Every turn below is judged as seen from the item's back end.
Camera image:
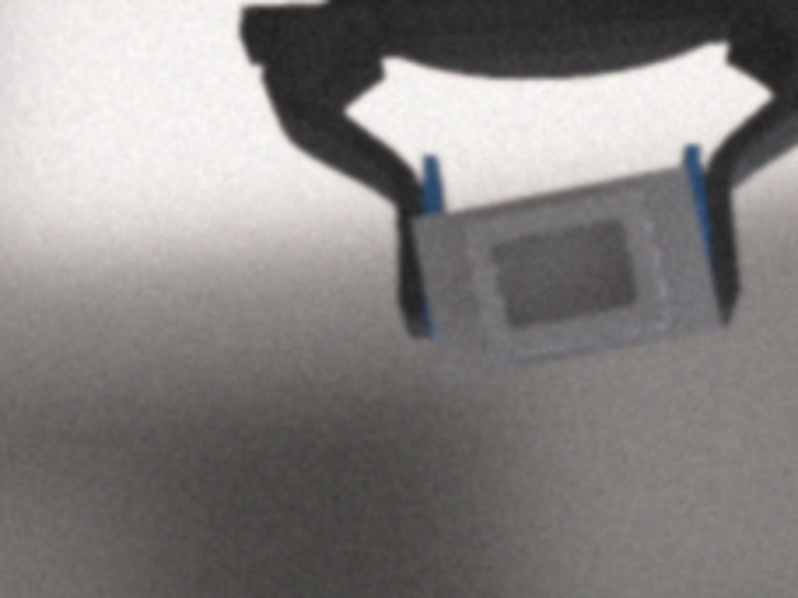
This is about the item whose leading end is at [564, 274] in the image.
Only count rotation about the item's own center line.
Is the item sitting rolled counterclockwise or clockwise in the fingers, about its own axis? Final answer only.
Clockwise

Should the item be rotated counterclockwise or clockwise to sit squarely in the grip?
Counterclockwise
